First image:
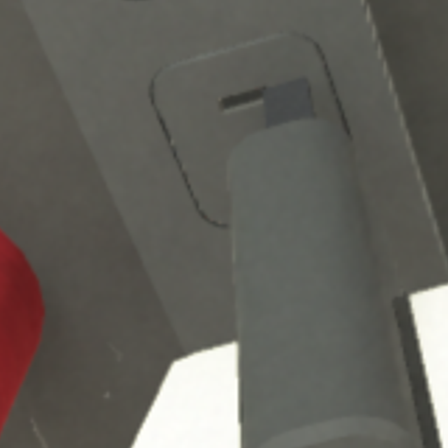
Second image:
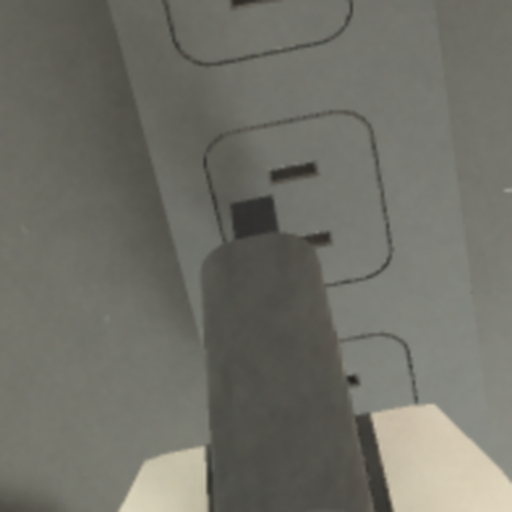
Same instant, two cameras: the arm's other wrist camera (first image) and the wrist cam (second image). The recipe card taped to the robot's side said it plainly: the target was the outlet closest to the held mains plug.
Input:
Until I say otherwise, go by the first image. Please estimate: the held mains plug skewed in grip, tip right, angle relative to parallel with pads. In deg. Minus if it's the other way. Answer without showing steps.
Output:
0

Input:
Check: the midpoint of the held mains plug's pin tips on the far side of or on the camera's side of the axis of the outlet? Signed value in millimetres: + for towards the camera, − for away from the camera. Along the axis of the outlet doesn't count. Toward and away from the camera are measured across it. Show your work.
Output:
The first image: tip at (299, 121), outlet at (258, 134)
The second image: tip at (261, 236), outlet at (300, 208)
Let g be the gap along the axis, d the offset away from the first image's camera, and s the offset to the right in the first image
s ≈ 6.0 mm
In the first image it looks -1.3 mm out along the axis: 0.61 g + 0.79 d - 0.02 s = -1.3
In the second image it looks 2.9 mm out along the axis: 0.59 g - 0.8 d - 0.15 s = 2.9
Solving: g = 2.2 mm, d = -3.2 mm
Final answer: 3.2

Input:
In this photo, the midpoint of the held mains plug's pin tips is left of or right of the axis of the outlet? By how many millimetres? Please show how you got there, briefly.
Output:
Tip at (299, 121), outlet at (258, 134)
Gap along the axis ≈ 2.2 mm
Pushed straight in, it lands at (298, 111)
Its miss has a component of 42.6 px right
Scale that way ≈ 7.11 px/mm
Offset = 42.6 / 7.11 = 6.0 mm
Final answer: Right, 6.0 mm

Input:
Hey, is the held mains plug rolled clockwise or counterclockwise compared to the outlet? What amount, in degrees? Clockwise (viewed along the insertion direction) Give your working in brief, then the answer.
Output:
Across its tip, its midline runs from (278, 127) to (321, 114)
Matched to the outlet, that would run from (277, 127) to (321, 115)
So it's rolled about 1° counterclockwise
Final answer: Counterclockwise, 1°

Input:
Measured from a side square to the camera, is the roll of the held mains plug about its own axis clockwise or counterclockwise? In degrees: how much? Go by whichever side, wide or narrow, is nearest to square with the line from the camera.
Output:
Counterclockwise, 11°
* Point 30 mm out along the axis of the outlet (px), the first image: (273, 289)
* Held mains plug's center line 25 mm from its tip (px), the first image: (318, 247)
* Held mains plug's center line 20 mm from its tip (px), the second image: (274, 327)
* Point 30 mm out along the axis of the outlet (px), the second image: (328, 348)
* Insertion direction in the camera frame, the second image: [-0.02, -0.46, 0.89]
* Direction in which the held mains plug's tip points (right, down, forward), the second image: [-0.02, -0.46, 0.89]
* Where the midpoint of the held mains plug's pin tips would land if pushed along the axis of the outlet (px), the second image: (259, 227)

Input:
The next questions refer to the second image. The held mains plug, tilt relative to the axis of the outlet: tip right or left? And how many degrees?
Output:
0°
